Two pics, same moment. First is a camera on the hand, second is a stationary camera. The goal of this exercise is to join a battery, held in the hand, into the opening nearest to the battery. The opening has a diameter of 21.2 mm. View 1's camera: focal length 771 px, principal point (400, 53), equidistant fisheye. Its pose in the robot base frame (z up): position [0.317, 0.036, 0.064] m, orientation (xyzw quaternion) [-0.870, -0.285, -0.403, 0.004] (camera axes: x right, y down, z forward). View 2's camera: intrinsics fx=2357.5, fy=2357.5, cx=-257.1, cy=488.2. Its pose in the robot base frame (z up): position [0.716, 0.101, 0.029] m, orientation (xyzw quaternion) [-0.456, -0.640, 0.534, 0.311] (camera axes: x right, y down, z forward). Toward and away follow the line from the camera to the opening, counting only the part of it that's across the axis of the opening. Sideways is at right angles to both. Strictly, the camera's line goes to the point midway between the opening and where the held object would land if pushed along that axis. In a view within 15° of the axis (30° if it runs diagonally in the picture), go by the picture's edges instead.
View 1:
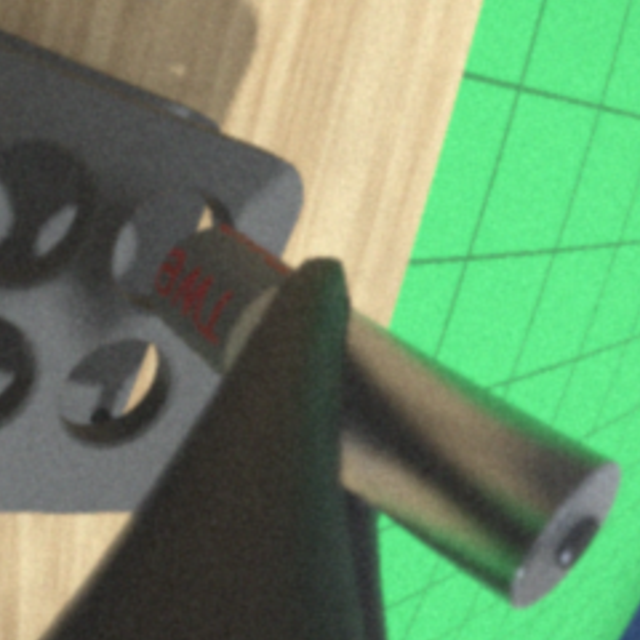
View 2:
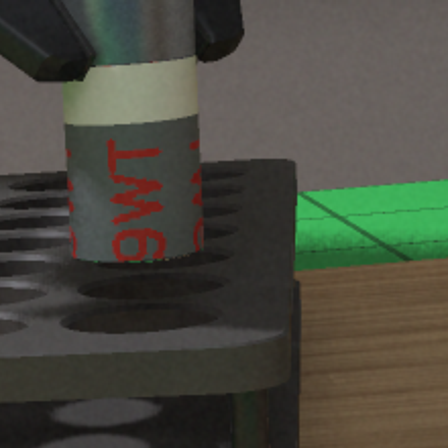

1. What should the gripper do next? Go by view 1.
It's lined up and straight, so guide it straight in.
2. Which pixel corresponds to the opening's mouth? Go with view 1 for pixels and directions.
(175, 254)
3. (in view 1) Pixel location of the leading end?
(205, 280)
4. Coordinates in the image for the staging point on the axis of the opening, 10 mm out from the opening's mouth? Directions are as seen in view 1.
(209, 282)
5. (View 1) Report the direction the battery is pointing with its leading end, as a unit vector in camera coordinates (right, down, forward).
[-0.70, -0.22, 0.68]
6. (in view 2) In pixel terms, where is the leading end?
(137, 253)
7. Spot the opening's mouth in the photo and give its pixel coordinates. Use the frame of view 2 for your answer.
(140, 317)
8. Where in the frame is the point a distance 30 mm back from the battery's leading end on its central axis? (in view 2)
(126, 35)
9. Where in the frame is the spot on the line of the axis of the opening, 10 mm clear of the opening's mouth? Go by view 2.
(137, 247)
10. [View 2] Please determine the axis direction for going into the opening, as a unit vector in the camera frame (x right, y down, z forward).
[0.09, 0.97, 0.24]
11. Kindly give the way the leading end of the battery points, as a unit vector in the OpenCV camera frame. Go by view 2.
[0.09, 0.97, 0.24]
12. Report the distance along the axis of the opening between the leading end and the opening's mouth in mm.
9 mm
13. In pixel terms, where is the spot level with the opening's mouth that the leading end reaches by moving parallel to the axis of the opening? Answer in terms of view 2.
(140, 317)
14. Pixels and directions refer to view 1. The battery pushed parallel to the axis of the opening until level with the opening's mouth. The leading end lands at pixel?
(175, 254)
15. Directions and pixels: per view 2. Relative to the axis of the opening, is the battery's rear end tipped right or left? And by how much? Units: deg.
0 deg
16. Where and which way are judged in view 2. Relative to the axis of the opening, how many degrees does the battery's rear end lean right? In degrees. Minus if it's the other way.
0
